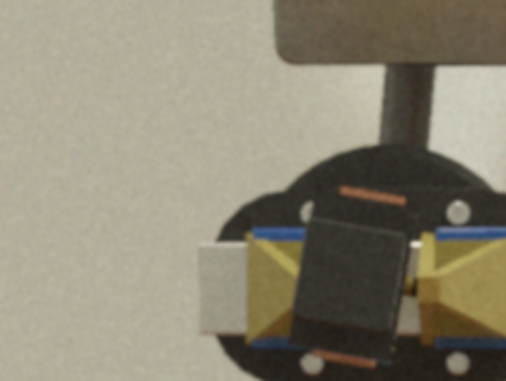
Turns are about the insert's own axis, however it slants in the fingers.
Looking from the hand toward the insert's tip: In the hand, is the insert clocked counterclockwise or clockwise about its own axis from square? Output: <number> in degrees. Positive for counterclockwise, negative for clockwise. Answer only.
10
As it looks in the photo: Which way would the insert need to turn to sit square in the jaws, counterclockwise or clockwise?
Counterclockwise
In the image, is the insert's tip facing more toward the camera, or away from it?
Toward
